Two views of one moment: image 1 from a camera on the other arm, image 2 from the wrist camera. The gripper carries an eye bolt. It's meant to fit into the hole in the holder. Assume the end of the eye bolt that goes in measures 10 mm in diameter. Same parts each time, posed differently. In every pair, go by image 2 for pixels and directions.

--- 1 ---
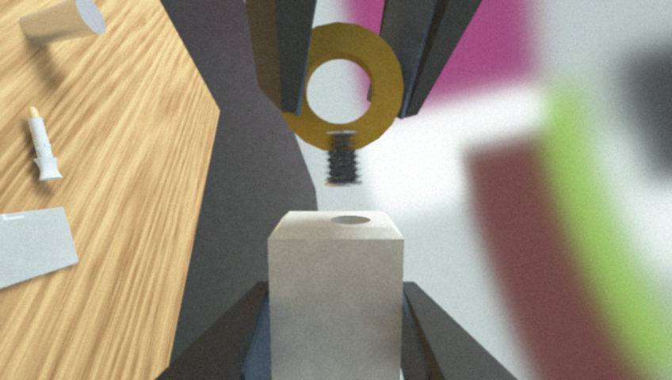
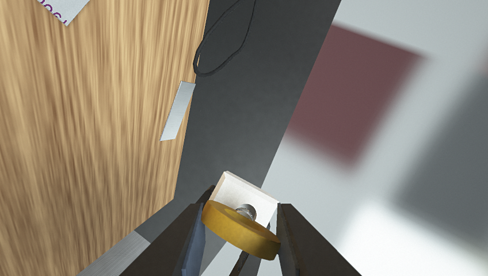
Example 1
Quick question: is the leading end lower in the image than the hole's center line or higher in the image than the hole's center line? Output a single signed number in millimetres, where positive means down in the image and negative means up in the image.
0.0
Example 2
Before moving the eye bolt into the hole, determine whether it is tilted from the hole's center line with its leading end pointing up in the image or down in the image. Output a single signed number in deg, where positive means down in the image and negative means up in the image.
3.3
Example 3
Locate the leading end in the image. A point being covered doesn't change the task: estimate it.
(241, 218)
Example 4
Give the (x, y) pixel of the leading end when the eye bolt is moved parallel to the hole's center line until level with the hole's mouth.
(241, 214)
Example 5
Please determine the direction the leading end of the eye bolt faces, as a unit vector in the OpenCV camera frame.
[0.00, 0.18, 0.98]

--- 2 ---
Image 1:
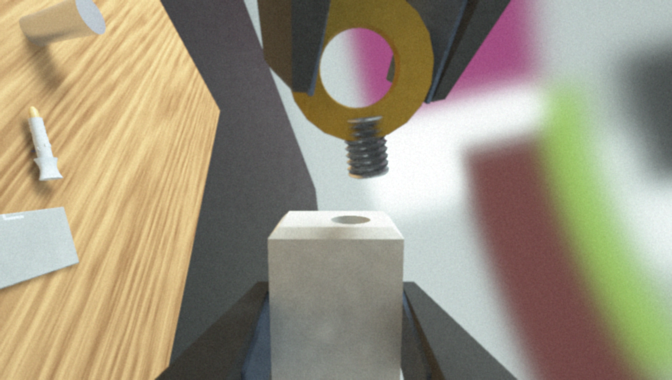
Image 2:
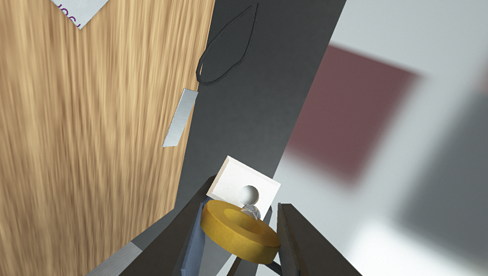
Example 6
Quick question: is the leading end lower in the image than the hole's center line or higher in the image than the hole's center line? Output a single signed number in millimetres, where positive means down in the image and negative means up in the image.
8.1
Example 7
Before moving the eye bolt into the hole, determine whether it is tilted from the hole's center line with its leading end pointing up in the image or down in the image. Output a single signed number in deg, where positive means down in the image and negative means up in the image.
-5.1
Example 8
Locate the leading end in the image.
(250, 215)
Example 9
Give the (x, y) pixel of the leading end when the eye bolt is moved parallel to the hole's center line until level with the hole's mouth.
(249, 212)
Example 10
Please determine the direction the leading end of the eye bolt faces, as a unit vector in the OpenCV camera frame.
[0.17, 0.10, 0.98]

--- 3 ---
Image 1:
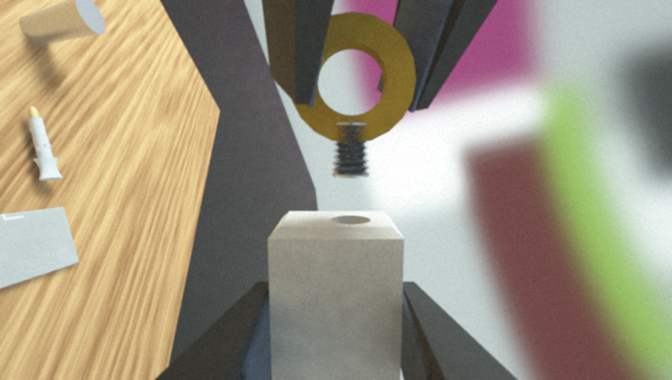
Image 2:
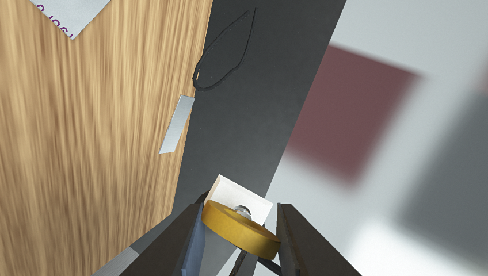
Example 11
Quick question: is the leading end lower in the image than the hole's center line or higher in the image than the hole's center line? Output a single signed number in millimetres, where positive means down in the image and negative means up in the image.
0.0
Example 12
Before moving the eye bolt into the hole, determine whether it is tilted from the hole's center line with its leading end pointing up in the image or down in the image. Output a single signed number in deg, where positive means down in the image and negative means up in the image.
0.0
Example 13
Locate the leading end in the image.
(240, 219)
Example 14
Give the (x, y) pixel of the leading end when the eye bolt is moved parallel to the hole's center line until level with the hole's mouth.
(240, 216)
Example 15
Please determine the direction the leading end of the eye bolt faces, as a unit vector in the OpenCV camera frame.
[-0.01, 0.19, 0.98]
